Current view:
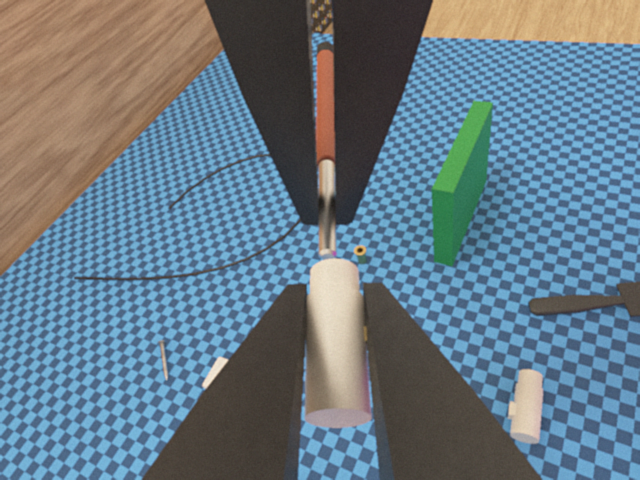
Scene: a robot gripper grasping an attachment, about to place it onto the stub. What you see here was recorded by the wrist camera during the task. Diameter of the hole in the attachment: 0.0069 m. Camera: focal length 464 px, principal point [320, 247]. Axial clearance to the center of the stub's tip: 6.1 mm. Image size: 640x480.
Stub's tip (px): [327, 257]
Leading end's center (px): [334, 271]
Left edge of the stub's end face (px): [321, 257]
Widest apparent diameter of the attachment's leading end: 48 px
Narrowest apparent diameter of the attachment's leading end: 26 px
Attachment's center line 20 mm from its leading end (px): [335, 326]
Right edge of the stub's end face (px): [333, 257]
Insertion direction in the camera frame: [0.00, -0.79, 0.61]
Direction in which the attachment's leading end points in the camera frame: [0.00, -0.81, 0.59]
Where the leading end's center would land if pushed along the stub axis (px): [334, 257]

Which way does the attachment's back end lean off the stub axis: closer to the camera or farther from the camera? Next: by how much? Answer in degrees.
1° farther

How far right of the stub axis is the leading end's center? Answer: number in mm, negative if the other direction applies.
2.2

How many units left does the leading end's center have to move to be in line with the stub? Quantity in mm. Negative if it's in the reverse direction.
2.2
